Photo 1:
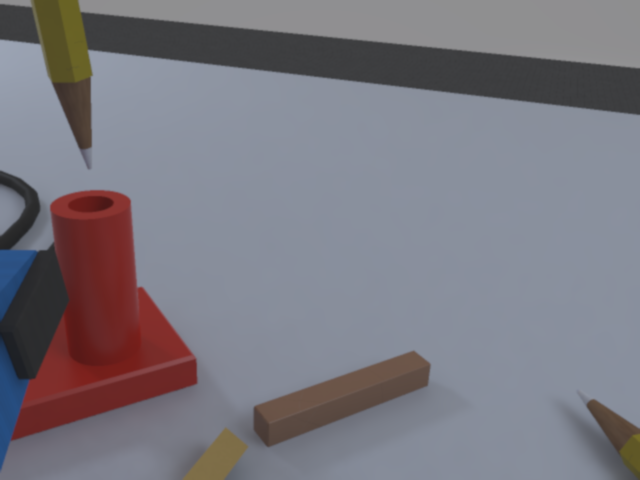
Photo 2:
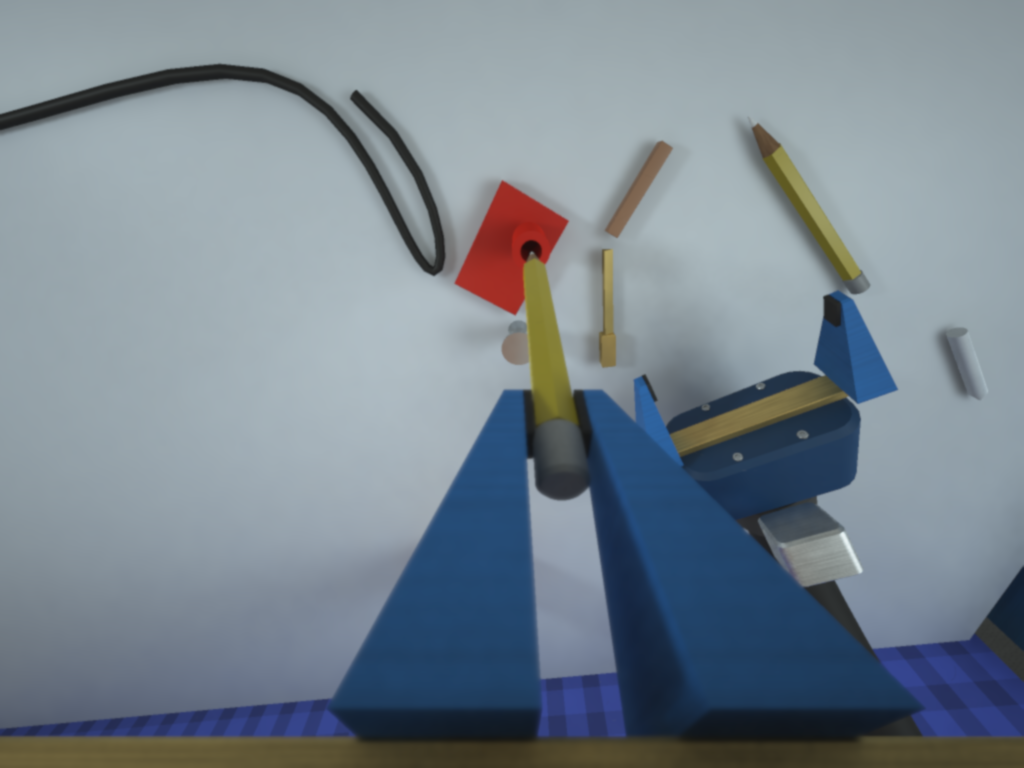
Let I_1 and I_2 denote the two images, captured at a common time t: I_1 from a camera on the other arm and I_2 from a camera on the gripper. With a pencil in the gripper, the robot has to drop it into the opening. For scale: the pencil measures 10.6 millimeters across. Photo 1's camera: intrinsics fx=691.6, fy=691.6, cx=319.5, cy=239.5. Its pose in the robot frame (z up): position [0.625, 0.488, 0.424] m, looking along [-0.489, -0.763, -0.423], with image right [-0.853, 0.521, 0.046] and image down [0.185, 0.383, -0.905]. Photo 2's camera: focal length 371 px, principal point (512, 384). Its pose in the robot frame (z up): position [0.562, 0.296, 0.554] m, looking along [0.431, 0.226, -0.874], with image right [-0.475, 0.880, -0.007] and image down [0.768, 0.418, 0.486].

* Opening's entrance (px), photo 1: (91, 203)
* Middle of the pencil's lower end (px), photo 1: (90, 168)
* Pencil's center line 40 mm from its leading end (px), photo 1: (55, 4)
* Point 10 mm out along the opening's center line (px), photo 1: (87, 166)
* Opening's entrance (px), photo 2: (531, 251)
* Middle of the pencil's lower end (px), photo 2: (531, 253)
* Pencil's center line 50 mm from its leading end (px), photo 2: (537, 294)
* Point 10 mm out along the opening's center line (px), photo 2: (532, 255)
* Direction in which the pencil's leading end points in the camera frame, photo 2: [0.00, -0.60, 0.80]
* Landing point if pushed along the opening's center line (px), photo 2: (531, 249)
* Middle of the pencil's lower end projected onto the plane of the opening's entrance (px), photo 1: (93, 202)

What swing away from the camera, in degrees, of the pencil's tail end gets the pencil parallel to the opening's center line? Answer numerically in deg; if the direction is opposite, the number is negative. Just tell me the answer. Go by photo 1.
5

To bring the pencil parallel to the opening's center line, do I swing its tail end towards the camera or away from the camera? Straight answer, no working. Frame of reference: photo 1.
Away

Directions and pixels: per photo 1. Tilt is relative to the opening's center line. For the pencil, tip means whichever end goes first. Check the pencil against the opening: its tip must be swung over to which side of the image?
Left

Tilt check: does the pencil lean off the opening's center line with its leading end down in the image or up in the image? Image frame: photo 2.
Up

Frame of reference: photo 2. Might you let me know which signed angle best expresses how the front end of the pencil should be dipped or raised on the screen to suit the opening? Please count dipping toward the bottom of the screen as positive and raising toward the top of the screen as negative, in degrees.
+8°
